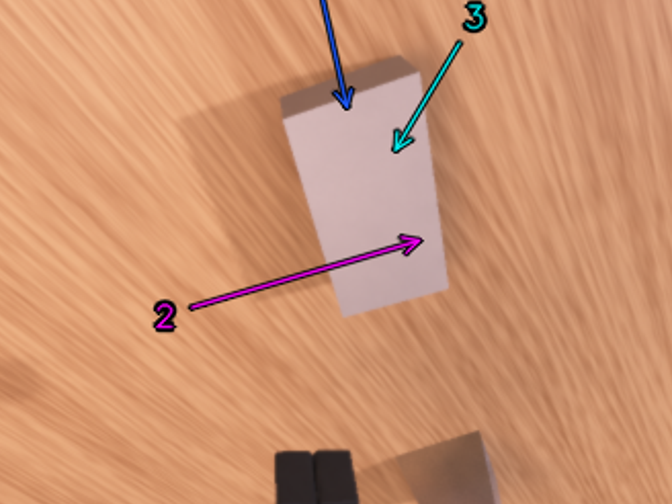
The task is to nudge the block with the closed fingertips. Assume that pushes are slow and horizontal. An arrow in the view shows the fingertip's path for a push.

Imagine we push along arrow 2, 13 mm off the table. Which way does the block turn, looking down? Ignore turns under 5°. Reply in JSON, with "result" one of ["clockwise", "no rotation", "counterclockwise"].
{"result": "counterclockwise"}
